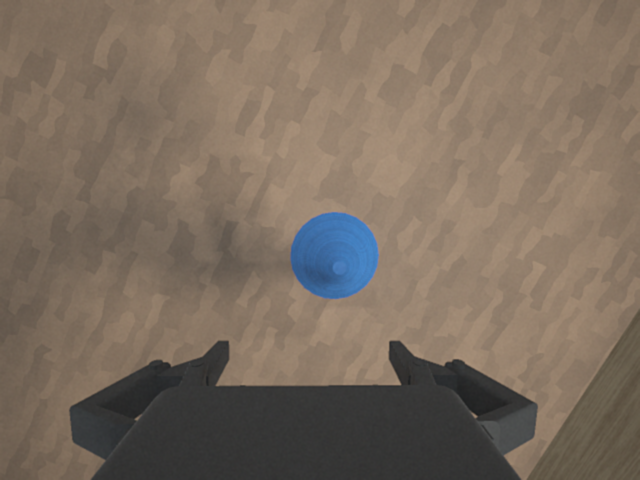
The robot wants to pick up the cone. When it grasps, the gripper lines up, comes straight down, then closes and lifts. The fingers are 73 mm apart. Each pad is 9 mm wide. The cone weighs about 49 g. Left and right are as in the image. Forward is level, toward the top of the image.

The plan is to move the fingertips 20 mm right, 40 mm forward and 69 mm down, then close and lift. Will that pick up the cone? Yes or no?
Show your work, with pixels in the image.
Open fingertips: (285, 242) and (393, 243)
Their height above the table: 26 mm
Way in: clear.
The fingers overlap it by 7 mm from their tips.
They meet a corner or a slope.
That's too steep for friction to hold.
Answer: No
